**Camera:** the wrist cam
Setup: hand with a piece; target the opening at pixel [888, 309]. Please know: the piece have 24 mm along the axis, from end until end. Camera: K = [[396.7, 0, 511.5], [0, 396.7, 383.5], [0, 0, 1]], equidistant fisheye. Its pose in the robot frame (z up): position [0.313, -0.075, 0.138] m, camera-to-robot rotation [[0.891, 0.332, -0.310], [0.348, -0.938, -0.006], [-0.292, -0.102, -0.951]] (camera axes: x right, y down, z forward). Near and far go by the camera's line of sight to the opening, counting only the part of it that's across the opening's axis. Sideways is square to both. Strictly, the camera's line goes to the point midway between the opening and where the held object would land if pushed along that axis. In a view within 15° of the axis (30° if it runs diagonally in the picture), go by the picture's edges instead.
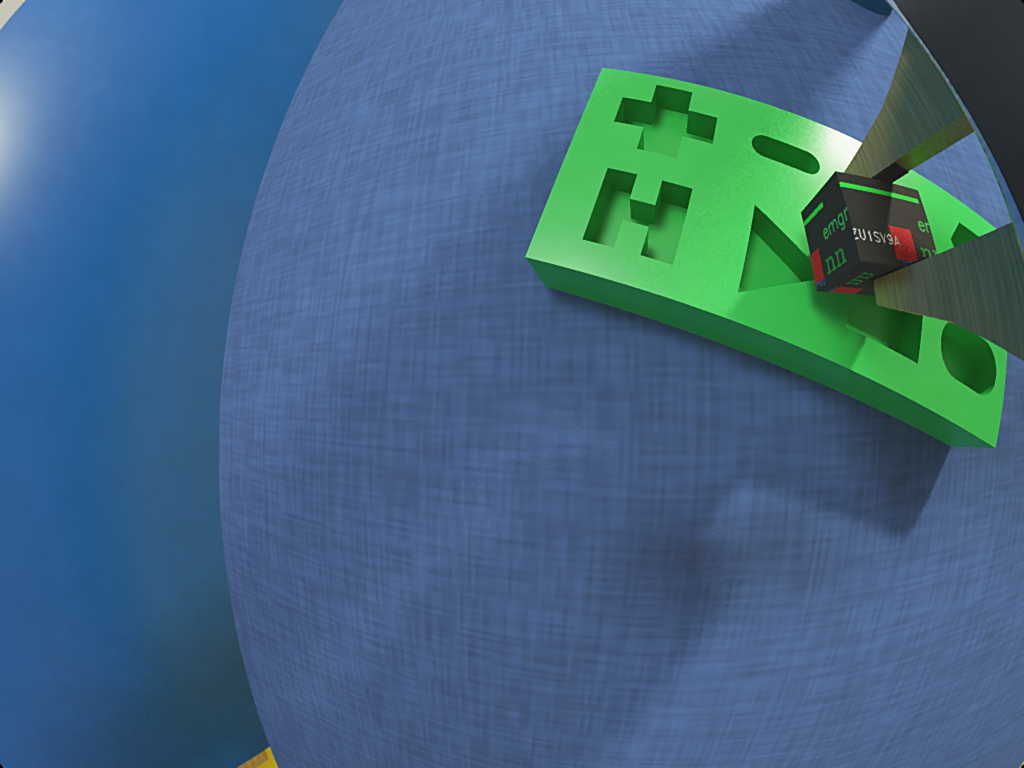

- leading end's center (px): [849, 255]
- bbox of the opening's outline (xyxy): [846, 255, 924, 363]
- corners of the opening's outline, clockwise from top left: [854, 255], [924, 293], [917, 363], [846, 327]
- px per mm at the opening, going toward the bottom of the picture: 3.2
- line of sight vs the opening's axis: 41°
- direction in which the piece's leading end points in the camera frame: [0.23, 0.08, 0.97]
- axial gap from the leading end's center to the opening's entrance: 8 mm
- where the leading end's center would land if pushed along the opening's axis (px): [839, 264]
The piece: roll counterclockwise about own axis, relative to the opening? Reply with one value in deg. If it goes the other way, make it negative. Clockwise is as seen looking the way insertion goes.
20
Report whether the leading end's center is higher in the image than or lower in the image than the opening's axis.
higher
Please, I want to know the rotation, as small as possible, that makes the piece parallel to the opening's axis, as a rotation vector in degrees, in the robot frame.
[0, -4, 0]
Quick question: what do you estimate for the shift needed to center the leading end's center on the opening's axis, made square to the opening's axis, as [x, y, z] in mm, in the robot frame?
[21.5, -6.7, 0.0]
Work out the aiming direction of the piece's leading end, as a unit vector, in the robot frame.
[-0.07, 0.00, -1.00]
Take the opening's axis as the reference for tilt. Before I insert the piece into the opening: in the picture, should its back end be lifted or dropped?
Lifted
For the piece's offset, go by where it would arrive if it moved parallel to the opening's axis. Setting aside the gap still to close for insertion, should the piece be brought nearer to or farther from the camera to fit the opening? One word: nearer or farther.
farther
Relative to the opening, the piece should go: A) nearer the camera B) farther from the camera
B
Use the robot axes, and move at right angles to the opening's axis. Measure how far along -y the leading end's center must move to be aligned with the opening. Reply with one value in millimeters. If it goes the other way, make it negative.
7
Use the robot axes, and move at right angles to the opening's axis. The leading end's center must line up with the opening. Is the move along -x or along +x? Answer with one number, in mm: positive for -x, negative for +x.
-22
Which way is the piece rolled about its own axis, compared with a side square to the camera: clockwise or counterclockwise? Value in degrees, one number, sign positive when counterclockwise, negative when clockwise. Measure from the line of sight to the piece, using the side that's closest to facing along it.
-30
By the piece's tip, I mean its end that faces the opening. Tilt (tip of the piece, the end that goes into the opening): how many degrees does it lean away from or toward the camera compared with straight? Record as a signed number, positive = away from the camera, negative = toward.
-3°
